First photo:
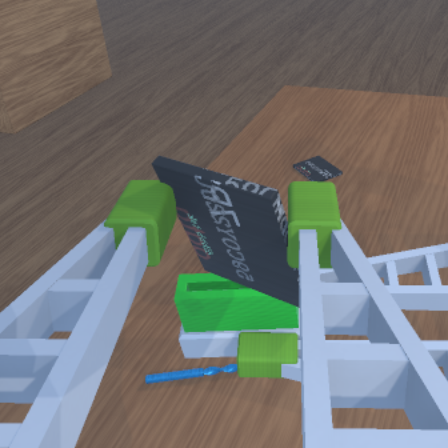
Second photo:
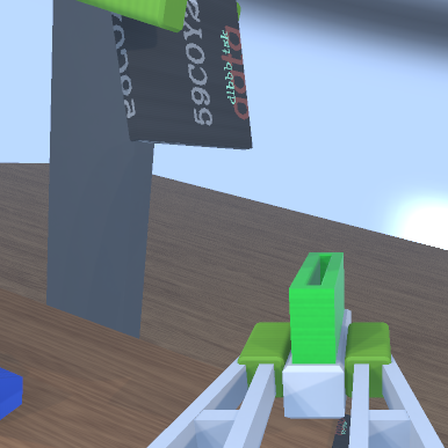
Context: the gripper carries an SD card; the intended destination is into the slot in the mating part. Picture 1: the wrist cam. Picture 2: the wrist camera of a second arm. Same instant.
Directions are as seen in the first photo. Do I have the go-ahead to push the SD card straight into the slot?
No. Tilt the SD card's tail end 7° to the right and 3° further from the camera, pivoting on its leading end. Roll it 29° anticlockwise, as seen from its tail end. Shift the SD card 4.5 mm to the left and 20.3 mm further from the camera. Then push it straight in.
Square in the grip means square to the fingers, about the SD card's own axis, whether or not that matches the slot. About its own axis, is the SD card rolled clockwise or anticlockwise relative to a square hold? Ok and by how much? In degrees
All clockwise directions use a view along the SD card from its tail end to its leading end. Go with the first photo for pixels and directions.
28° clockwise
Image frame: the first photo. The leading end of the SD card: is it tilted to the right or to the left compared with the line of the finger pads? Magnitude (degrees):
12° right
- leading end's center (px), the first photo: [256, 285]
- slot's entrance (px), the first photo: [235, 284]
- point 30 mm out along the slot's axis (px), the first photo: [216, 196]
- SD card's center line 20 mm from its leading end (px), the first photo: [230, 222]
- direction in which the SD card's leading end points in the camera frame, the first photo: [0.20, 0.73, 0.65]
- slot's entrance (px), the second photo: [320, 267]
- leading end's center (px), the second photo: [198, 145]
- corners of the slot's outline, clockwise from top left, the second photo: [319, 254], [331, 254], [320, 284], [305, 284]
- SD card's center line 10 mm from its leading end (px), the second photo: [190, 83]
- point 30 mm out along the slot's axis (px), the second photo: [315, 107]
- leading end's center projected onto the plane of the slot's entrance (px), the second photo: [210, 279]
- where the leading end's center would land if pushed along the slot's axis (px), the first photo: [268, 352]
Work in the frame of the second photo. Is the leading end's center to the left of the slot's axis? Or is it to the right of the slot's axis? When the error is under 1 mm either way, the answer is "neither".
left
